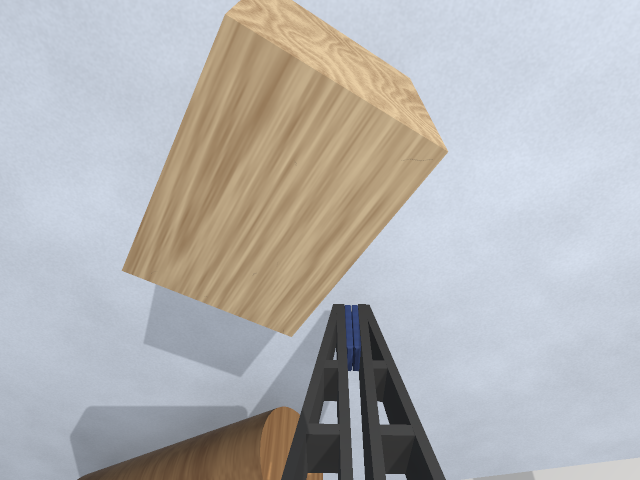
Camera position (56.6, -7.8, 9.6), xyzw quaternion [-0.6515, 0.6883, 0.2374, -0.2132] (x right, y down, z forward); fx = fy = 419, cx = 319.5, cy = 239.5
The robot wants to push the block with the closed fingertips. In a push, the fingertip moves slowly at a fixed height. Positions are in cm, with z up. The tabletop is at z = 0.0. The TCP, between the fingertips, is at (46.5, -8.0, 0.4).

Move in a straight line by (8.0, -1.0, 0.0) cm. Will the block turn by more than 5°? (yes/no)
yes
